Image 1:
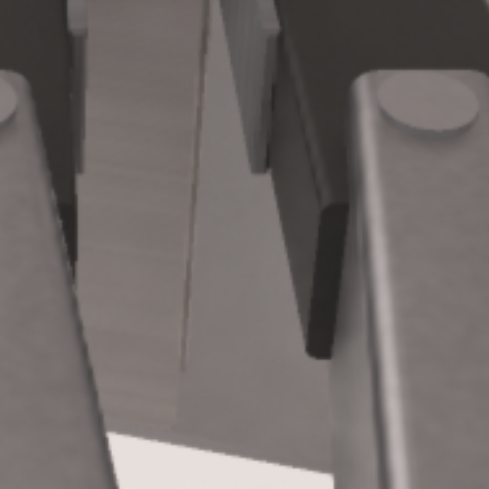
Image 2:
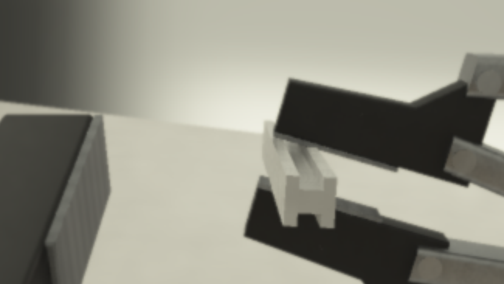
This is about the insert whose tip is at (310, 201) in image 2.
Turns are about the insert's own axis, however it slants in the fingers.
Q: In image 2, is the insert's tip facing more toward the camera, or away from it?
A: toward

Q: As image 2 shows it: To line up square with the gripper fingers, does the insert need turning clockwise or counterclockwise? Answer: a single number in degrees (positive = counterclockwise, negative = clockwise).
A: -13
